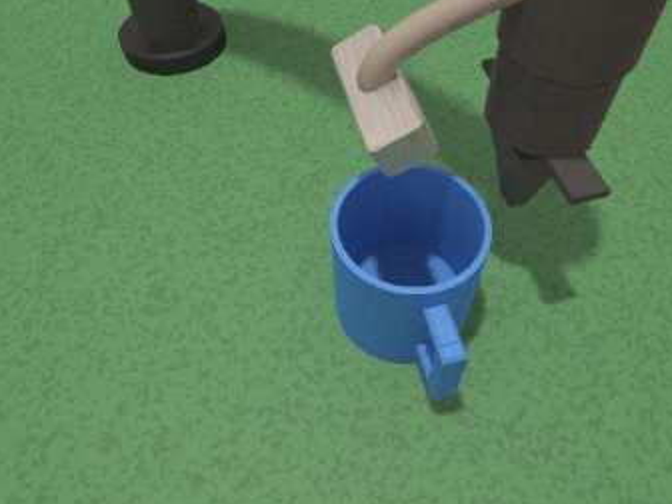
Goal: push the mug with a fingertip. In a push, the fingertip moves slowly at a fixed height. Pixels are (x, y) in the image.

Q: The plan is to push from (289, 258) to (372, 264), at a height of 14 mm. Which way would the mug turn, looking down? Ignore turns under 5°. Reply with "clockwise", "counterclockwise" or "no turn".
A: clockwise
